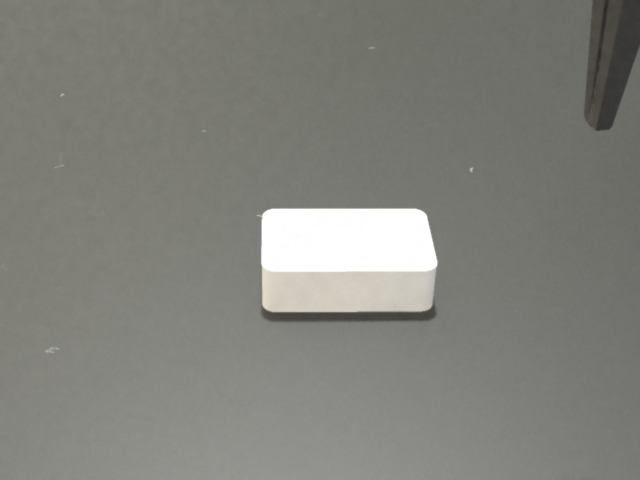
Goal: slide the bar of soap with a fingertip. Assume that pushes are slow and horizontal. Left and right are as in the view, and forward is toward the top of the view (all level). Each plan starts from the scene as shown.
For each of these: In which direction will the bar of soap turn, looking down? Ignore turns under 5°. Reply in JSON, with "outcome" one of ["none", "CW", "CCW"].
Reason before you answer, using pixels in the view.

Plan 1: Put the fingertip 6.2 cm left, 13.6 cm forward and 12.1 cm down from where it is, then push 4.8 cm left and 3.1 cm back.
Center of mass: (346, 258)
Path: (368, 211) to (270, 244)
Looking along the push, its line passes 2.6 cm right of the center of mass.
Pushing on the right turns it counterclockwise.
Answer: {"outcome": "CCW"}

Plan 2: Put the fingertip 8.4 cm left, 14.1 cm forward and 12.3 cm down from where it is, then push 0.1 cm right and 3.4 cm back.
Center of mass: (346, 258)
Path: (325, 208) to (327, 246)
Looking along the push, its line passes 0.8 cm right of the center of mass.
Pushing on the right turns it counterclockwise.
Answer: {"outcome": "CCW"}
